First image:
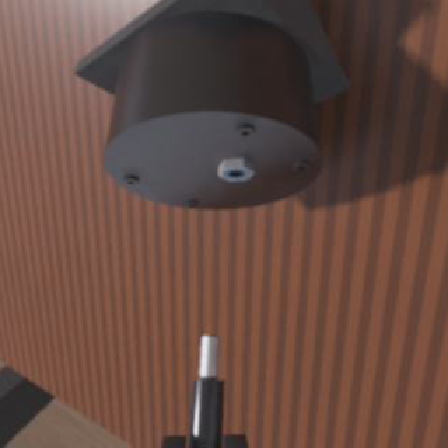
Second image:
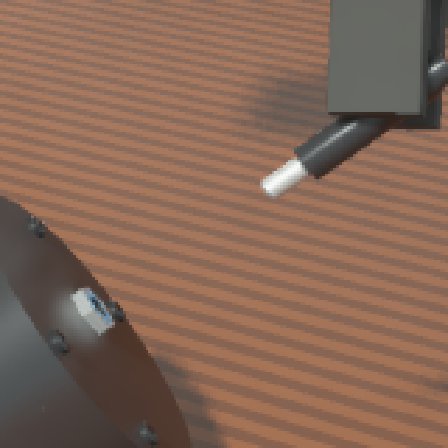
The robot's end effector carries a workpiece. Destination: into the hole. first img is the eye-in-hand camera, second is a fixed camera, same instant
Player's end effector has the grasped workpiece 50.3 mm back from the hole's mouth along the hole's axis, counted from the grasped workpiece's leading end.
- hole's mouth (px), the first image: [236, 174]
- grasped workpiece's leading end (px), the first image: [211, 335]
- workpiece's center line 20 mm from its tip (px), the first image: [206, 420]
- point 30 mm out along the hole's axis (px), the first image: [237, 261]
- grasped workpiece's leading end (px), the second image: [266, 192]
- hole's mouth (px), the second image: [98, 306]
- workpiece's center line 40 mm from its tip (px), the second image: [413, 88]
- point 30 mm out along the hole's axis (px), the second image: [198, 237]
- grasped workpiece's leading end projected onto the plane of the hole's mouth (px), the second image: [92, 312]
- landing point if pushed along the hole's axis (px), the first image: [214, 176]
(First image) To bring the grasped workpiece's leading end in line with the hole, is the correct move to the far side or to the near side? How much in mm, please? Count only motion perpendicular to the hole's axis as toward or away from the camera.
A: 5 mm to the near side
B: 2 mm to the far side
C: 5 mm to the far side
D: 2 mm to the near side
D
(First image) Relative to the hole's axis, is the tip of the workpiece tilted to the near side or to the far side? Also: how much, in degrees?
0°
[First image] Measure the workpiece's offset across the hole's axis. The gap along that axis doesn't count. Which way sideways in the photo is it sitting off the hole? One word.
left
